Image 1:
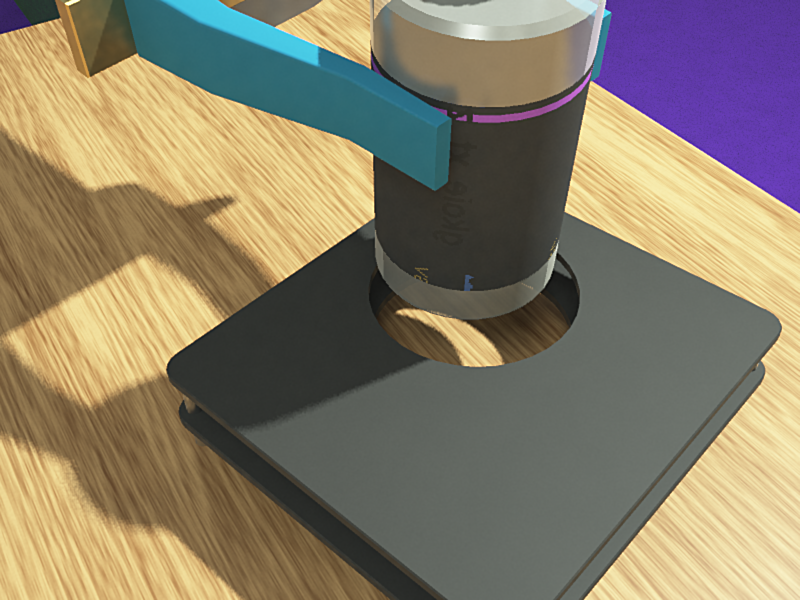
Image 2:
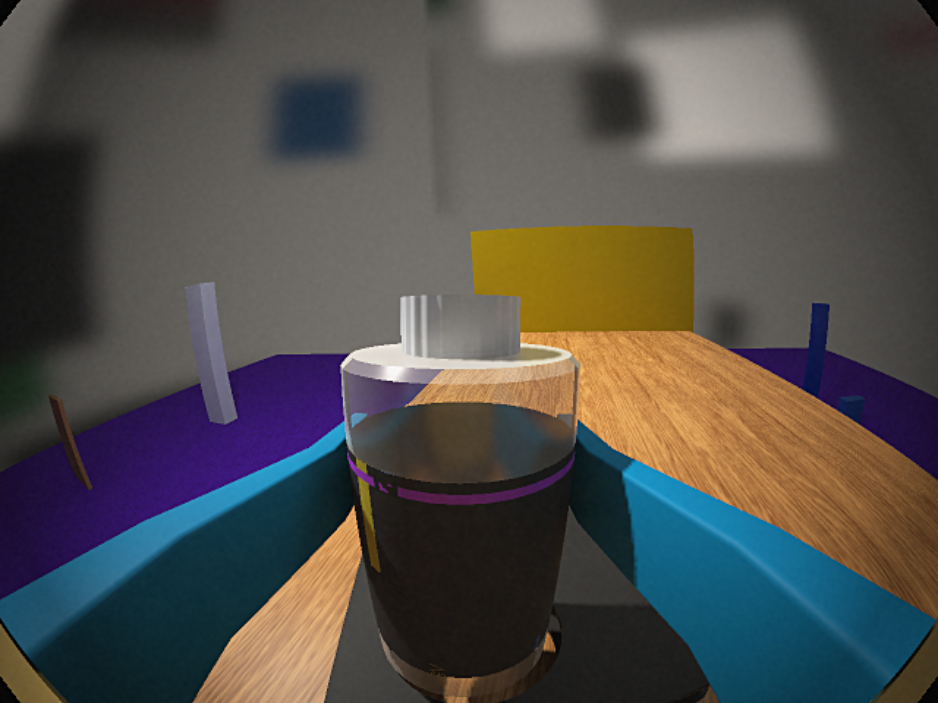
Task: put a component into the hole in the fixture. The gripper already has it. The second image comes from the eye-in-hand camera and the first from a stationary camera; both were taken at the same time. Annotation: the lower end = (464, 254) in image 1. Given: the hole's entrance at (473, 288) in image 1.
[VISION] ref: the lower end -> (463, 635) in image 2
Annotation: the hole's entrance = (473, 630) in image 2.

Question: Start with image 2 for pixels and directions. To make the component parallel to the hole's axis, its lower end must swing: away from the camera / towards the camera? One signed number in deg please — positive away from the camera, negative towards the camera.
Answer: +5
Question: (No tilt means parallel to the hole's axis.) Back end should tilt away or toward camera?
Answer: toward
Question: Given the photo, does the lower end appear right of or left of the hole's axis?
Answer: left
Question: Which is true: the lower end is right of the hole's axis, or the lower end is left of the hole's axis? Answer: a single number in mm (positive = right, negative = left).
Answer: -3.6
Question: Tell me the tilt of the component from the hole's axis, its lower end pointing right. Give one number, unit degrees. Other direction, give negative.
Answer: -4
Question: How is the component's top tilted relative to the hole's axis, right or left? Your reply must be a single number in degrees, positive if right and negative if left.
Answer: +4
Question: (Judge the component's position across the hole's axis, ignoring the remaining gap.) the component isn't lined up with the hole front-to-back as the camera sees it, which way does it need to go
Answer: back, away from the camera
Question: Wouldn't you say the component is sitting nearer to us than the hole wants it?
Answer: Yes
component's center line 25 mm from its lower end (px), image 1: (469, 193)
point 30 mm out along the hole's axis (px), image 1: (477, 208)
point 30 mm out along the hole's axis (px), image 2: (467, 581)
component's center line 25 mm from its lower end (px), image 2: (462, 586)
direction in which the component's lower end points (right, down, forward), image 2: [0.00, 0.99, 0.12]
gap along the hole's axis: 7.6 mm
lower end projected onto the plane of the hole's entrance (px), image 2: (464, 645)
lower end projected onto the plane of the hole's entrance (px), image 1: (463, 273)
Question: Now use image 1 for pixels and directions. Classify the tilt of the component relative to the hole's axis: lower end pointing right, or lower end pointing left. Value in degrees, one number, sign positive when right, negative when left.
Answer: -2
